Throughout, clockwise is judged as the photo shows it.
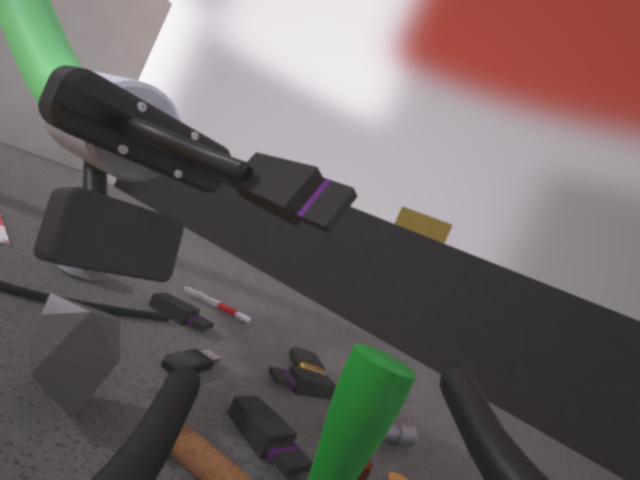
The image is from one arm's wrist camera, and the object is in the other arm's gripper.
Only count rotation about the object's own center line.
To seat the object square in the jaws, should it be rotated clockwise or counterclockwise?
Counterclockwise
